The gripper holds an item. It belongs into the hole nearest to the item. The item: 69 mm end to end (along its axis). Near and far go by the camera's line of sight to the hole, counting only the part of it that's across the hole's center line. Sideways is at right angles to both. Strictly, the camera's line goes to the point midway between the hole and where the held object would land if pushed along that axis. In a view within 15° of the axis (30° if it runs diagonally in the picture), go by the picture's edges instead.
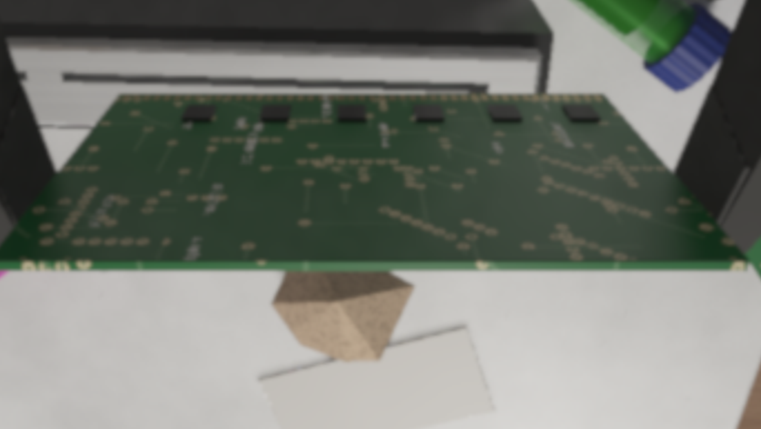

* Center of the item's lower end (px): (361, 97)
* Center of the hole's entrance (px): (270, 82)
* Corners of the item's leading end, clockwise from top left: (131, 93), (591, 93), (590, 101), (132, 101)
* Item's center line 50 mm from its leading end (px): (366, 202)
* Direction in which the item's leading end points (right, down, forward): [0.00, -0.52, 0.85]
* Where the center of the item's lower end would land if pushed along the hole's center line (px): (368, 73)

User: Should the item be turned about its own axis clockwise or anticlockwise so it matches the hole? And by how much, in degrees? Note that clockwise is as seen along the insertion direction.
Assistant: 0 degrees

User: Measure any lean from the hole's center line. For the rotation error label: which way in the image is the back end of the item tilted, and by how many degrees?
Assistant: Right, 6°

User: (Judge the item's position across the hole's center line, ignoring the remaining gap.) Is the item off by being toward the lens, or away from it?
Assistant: Toward the lens, 12.5 mm.
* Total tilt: 6 degrees
